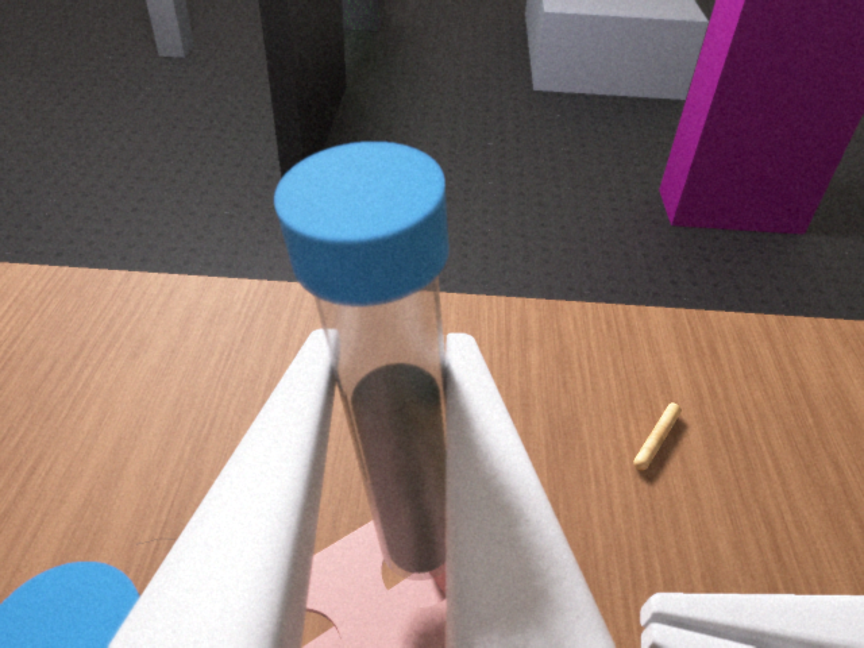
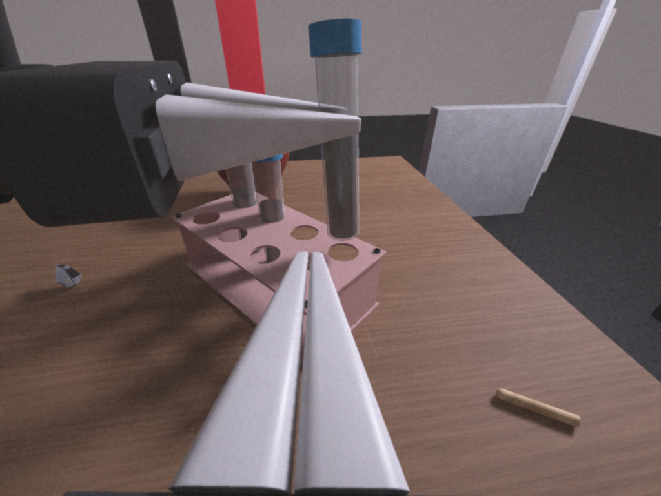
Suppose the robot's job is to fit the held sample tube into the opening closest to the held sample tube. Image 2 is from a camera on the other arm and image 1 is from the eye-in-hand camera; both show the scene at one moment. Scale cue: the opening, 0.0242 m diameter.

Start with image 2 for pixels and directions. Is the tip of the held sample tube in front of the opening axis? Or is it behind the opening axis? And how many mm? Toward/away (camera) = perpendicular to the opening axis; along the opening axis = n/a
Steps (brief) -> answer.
Image 2: bottom at (343, 233), opening at (342, 251)
Image 1: bottom at (420, 543), opening at (420, 569)
Let g be the gap along the axis, d the offset away from image 2's camera, and s the offset to the right in image 2
s ≈ -0.2 mm
In image 2 it looks 13.1 mm out along the axis: 0.81 g + 0.58 d = 13.1
In image 1 it looks -0.3 mm across the axis (right is positive): -0.97 d + 0.24 s = -0.3
Solving: g = 16.0 mm, d = 0.3 mm
Answer: behind, 0.3 mm
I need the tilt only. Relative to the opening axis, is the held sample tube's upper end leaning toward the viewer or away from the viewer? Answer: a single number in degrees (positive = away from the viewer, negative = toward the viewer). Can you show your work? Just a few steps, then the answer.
If it were straight, the held sample tube would be seen about 58° from end-on
It's seen about 63° from end-on
Its upper end leans 63 - 58 = 5° away from the viewer, so its bottom points toward the viewer
Answer: 5
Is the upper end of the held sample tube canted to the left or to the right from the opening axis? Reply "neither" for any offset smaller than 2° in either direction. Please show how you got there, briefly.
Bottom at (343, 233)
50 mm back along its center line: (340, 165)
If it were straight, that would be at (346, 167)
The difference has a component of 5.6 px to the left
At about 1.54 px/mm, that's 5.6 / 1.54 = 3.6 mm
Its upper end leans asin(3.6 / 50) = 4° that way, so its bottom points to the right
Answer: left
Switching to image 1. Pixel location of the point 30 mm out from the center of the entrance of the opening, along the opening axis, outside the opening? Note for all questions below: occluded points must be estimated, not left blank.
(423, 516)
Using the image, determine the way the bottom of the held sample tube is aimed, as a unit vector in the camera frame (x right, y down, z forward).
[0.07, 0.70, 0.71]
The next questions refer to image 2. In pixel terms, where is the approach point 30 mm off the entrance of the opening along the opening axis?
(344, 217)
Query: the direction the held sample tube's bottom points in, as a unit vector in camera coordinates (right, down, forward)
[0.06, 0.87, 0.49]
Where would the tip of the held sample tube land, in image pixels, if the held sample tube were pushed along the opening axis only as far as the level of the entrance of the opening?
(342, 251)
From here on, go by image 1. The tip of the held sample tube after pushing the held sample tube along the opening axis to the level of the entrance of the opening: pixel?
(419, 569)
